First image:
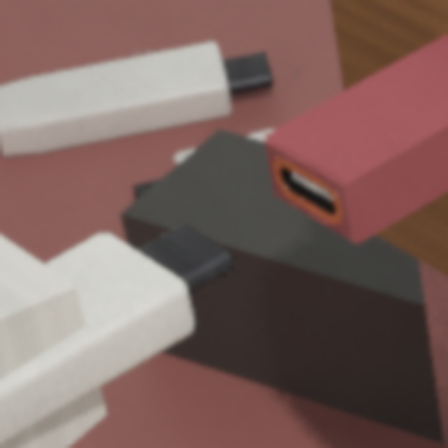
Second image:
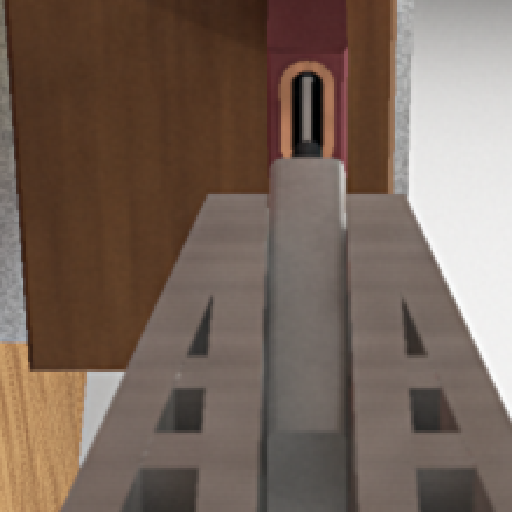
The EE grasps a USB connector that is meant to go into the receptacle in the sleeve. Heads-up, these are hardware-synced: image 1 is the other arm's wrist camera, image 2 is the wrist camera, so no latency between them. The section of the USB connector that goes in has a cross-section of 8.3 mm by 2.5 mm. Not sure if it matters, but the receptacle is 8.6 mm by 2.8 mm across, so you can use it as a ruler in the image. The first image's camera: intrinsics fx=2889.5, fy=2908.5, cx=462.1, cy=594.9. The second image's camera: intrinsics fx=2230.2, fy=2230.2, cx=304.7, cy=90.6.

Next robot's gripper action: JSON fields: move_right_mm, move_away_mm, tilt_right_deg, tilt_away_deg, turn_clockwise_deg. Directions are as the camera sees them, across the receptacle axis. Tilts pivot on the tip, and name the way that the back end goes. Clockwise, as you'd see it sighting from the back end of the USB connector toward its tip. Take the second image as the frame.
{"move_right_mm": 0.0, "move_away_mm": 0.1, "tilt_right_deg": 0, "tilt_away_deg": 0, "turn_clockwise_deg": 0}

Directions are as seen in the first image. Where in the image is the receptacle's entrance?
(308, 191)

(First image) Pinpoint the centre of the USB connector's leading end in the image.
(209, 246)

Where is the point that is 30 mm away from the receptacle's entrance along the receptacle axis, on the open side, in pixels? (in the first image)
(53, 336)

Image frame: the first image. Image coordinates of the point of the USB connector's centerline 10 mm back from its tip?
(124, 295)

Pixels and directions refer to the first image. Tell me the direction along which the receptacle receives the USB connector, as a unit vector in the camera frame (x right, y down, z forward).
[0.75, -0.50, 0.44]

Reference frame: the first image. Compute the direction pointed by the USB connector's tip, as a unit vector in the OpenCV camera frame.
[0.75, -0.50, 0.44]

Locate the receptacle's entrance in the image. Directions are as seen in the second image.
(307, 115)

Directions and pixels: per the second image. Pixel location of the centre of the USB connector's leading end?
(307, 184)

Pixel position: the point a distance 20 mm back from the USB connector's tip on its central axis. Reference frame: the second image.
(307, 322)

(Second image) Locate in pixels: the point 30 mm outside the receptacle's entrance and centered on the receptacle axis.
(307, 309)

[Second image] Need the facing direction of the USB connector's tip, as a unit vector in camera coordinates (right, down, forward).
[0.00, -0.46, 0.89]

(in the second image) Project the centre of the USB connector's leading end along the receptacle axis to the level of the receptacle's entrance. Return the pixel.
(307, 114)

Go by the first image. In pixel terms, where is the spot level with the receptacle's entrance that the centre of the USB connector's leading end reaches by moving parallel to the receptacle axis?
(307, 190)
